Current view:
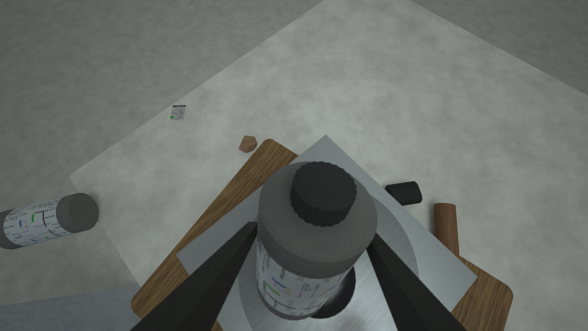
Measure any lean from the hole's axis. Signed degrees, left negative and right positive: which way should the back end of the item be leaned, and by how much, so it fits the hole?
-8°

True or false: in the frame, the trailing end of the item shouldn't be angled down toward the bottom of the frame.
False

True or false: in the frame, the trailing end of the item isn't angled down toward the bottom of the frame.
True

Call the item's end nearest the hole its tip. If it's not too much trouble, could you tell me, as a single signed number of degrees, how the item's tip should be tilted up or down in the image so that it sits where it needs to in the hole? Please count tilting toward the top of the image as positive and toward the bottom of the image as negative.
+22°

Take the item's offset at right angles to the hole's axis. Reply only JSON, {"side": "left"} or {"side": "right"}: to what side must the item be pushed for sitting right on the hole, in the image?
{"side": "right"}
